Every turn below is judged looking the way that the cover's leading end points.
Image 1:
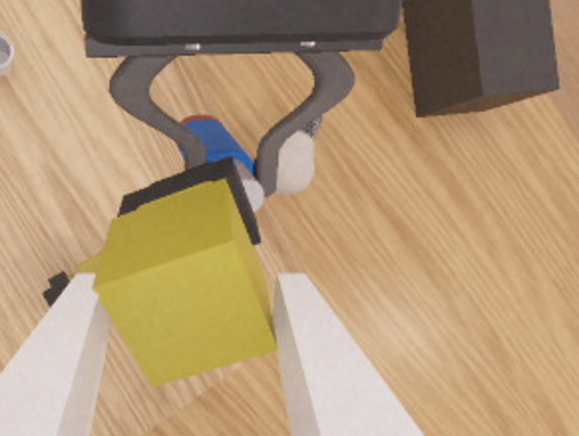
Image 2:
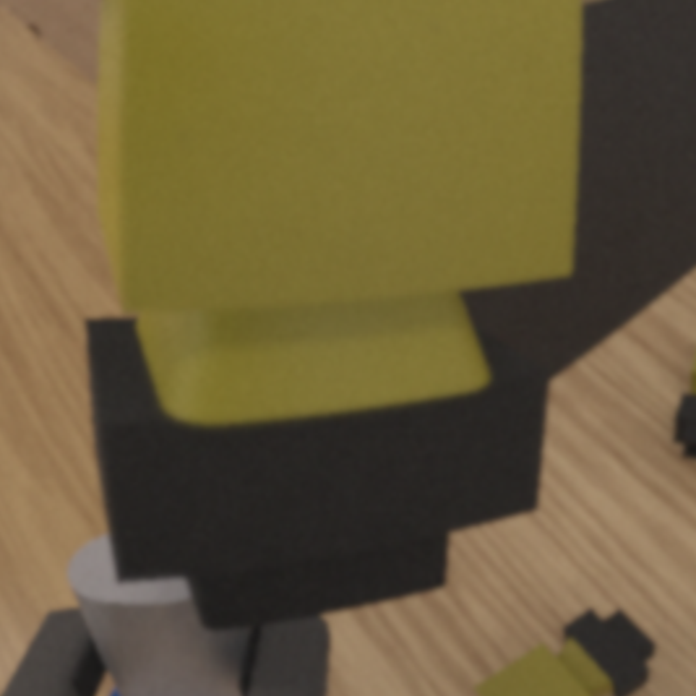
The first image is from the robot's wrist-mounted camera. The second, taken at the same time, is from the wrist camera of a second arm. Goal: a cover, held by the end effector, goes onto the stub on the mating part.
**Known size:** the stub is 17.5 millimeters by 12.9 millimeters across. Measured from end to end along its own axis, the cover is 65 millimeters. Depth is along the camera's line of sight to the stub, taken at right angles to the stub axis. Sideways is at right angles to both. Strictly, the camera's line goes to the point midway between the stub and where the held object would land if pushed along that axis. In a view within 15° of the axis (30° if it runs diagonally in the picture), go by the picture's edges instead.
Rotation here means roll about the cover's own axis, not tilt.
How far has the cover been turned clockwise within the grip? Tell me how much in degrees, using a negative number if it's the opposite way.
-22
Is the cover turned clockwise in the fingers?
no
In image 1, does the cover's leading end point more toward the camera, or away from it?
away
